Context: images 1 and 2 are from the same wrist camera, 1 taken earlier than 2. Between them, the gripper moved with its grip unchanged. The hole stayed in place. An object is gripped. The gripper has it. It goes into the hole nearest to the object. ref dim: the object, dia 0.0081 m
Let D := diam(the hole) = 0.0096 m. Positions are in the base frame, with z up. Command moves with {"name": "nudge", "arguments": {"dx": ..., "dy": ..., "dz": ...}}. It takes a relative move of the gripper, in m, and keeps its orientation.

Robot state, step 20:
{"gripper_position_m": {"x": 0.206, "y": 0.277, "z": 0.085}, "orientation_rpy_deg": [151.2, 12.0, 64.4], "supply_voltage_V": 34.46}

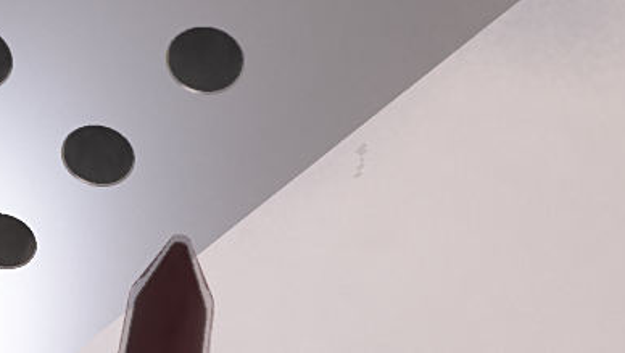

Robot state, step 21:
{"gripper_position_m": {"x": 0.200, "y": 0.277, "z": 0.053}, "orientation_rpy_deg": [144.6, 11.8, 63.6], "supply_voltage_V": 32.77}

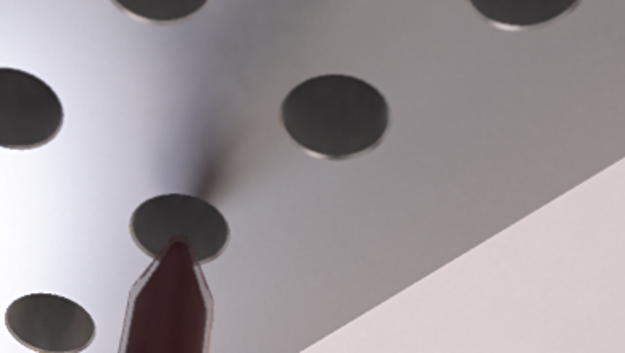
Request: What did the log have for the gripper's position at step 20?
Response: {"x": 0.206, "y": 0.277, "z": 0.085}

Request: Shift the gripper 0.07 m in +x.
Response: {"name": "nudge", "arguments": {"dx": 0.070, "dy": 0.000, "dz": 0.000}}
